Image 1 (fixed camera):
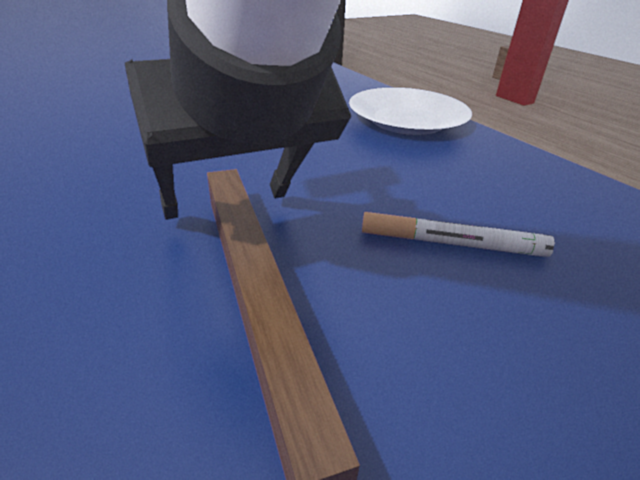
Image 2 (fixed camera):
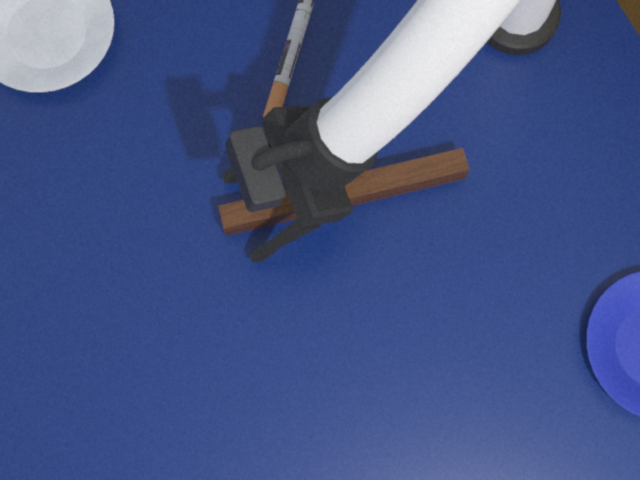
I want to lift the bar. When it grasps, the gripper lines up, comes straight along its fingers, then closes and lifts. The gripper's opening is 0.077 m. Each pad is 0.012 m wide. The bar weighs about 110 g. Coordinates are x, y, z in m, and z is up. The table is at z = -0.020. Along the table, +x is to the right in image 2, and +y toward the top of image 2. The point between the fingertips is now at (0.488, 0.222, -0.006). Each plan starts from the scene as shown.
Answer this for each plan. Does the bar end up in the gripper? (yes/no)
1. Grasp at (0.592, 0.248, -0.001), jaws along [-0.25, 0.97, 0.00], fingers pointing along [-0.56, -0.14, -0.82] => yes
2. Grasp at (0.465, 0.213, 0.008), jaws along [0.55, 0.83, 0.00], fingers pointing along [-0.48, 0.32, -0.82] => no
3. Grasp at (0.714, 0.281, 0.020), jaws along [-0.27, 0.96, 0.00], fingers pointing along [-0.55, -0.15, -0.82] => no
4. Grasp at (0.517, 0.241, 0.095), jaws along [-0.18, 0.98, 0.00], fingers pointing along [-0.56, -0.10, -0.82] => no
